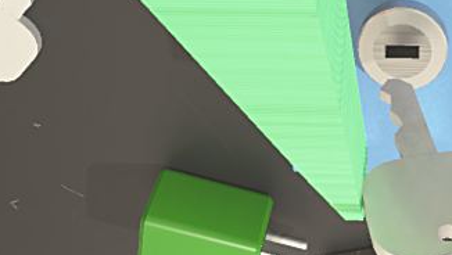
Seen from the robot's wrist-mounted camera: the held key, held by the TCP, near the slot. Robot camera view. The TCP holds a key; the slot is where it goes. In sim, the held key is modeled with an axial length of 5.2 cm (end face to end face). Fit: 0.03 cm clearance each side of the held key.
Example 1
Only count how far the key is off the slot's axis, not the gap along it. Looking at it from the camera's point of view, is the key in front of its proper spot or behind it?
behind
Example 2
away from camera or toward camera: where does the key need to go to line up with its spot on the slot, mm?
toward camera, 2 mm
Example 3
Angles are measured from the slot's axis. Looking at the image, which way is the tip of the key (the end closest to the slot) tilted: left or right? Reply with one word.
left
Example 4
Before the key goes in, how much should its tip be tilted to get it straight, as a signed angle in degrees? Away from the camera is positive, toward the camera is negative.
+4°
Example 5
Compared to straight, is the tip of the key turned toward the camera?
Yes
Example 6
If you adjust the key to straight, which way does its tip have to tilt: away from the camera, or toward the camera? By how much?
Away from the camera, 4 degrees
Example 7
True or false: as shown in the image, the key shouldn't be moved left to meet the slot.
True
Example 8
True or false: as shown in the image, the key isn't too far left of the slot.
False
